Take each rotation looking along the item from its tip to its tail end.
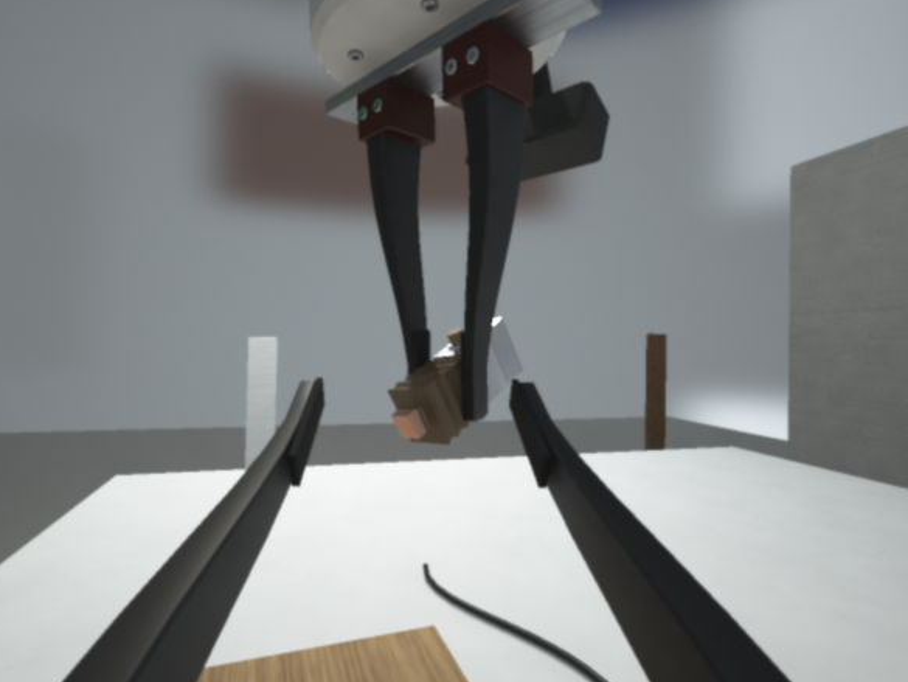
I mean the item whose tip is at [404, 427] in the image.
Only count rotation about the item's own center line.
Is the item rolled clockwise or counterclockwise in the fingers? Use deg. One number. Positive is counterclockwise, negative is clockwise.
9.2
